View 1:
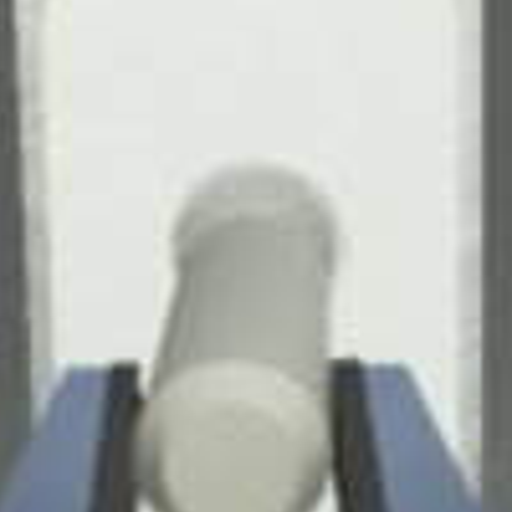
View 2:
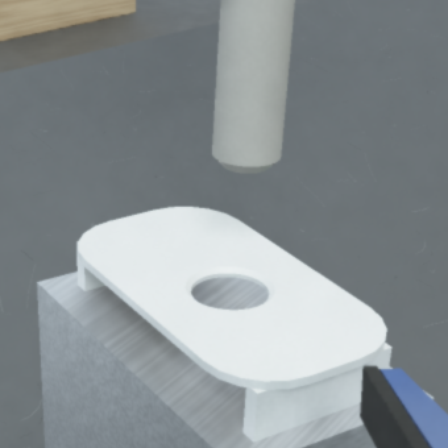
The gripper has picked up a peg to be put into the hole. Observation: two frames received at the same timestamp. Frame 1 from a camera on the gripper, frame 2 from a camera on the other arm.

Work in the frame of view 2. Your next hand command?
Tilt the peg's tail end 2.8° to the near side, pivoting on its leading end. Move the peg 1.4 mm left and 1.7 mm to the far side. Then push it straight in.
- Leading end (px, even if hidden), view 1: x=253, y=284
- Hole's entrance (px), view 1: x=253, y=253
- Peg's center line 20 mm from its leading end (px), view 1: x=245, y=355
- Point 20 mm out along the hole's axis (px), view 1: x=255, y=302
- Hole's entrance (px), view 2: x=230, y=287
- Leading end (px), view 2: x=245, y=165
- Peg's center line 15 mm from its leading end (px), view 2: x=252, y=75
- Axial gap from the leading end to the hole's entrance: 24.1 mm
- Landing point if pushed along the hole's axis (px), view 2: x=237, y=292
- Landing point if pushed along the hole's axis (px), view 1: x=250, y=228
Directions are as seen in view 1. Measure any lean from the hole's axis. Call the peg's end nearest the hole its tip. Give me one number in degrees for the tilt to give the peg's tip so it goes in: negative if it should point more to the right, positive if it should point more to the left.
+2.2°
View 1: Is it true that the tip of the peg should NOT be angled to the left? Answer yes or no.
no
